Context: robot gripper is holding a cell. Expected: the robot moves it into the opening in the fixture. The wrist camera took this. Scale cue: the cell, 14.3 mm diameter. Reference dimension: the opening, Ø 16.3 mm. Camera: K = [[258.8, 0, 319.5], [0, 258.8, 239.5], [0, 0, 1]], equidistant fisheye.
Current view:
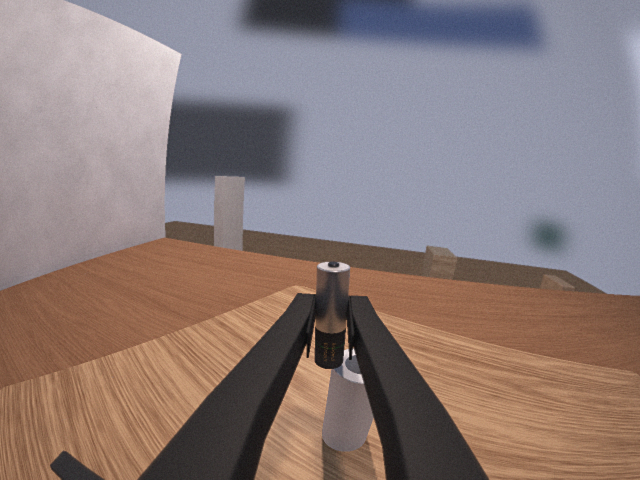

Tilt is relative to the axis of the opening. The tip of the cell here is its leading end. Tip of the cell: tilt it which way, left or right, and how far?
3.3° to the left

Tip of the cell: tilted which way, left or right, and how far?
3.3° to the right

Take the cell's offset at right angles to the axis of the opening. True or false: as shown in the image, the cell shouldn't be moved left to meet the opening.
True

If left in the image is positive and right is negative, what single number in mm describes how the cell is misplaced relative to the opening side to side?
+16 mm

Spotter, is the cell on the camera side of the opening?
Yes
